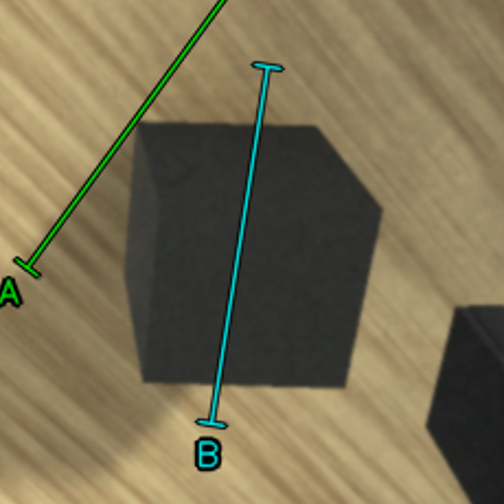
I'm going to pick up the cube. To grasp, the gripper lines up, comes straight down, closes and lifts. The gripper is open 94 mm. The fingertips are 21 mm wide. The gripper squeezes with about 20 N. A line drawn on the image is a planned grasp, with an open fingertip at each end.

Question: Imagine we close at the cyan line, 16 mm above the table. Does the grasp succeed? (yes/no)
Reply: yes
